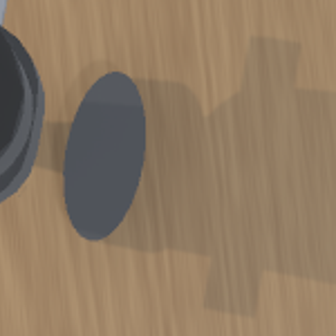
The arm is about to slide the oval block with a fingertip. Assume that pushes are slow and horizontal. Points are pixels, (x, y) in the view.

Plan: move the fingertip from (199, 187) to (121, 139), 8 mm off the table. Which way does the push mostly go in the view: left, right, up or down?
left

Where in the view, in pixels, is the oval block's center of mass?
(104, 157)

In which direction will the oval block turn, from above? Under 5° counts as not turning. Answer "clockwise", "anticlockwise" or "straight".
anticlockwise
